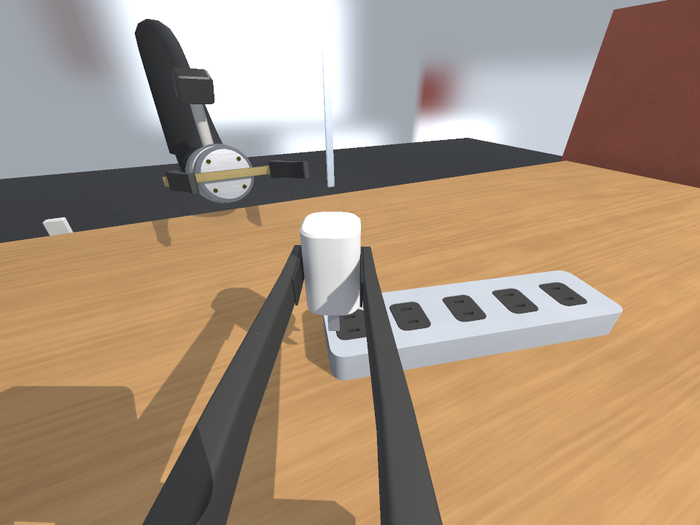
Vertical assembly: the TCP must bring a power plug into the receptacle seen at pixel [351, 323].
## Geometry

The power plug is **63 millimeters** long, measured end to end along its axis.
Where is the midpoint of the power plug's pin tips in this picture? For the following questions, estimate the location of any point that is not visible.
(334, 322)

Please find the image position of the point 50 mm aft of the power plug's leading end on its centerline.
(331, 247)

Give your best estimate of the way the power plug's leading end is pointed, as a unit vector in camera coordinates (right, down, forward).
[0.00, 0.85, 0.53]

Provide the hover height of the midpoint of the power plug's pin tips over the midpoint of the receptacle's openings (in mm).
14.2 mm

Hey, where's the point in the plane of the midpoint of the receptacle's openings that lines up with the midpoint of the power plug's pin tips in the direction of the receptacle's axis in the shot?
(335, 340)

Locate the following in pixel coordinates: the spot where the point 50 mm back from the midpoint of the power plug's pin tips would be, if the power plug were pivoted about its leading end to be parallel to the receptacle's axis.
(331, 247)

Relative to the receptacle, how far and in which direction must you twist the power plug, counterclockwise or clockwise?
Twist it 13° counterclockwise.

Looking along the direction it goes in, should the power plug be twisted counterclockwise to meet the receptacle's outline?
Yes.

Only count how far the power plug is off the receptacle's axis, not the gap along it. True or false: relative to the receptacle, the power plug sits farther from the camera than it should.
False

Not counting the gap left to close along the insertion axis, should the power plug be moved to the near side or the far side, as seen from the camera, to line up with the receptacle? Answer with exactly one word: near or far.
far

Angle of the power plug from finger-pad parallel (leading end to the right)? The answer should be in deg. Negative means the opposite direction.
1

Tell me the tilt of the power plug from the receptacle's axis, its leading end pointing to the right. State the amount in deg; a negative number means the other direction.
0

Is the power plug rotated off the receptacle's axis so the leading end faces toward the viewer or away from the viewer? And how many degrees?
Away, 1°

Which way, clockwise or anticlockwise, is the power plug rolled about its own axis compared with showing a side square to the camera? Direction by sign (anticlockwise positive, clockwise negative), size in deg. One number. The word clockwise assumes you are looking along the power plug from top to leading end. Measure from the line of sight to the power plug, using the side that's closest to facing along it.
-5

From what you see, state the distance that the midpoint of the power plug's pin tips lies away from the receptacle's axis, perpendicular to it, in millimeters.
17.7 mm
